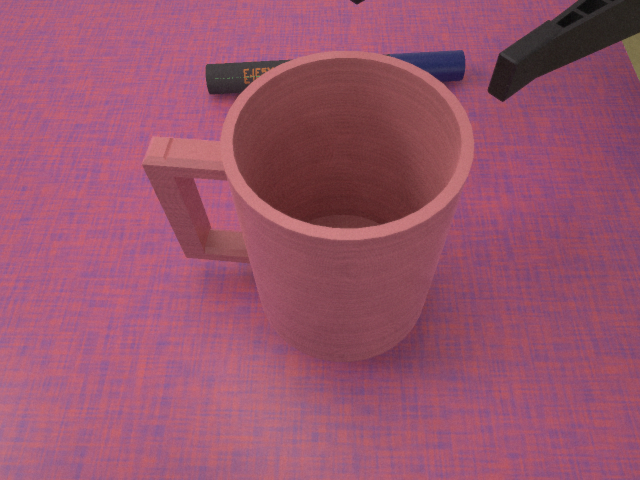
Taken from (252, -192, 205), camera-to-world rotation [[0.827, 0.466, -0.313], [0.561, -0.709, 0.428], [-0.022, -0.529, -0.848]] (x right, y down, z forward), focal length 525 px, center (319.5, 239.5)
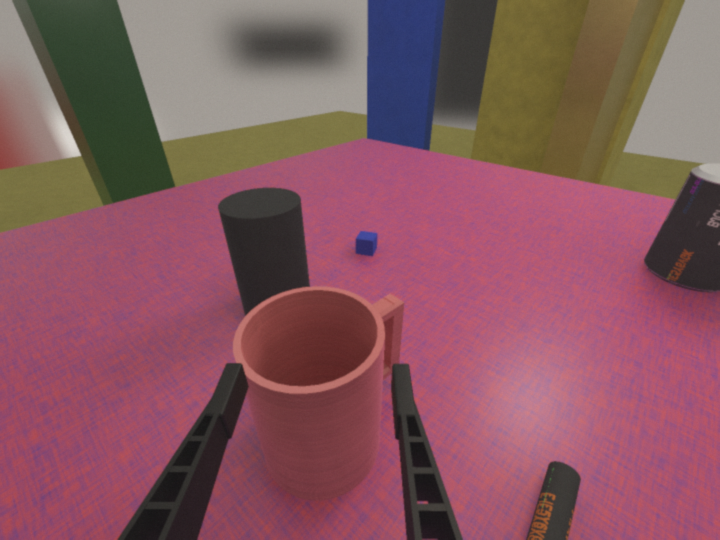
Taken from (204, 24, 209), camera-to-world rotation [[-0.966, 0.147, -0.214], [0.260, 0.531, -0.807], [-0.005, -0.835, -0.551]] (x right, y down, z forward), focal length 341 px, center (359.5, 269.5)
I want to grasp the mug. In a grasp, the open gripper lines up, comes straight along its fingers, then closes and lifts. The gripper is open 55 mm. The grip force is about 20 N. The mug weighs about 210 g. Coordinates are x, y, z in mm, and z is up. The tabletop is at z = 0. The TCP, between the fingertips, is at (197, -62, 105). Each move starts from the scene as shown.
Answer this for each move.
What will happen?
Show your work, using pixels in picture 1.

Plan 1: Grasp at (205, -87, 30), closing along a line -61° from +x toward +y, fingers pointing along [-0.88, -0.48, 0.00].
Open fingertips: (377, 295) and (381, 178)
Their height above the table: 30 mm
Way in: a finger hits the mug at (418, 301).
Answer: A finger hits the mug on the way in.

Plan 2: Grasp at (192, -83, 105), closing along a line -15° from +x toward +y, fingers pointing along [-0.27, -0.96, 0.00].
Open fingertips: (307, 13) and (440, 109)
Their height above the table: 105 mm
Way in: clear.
Between the pads: nothing. They close 7 mm to the side of it.
Answer: The fingers miss it, and close on air.
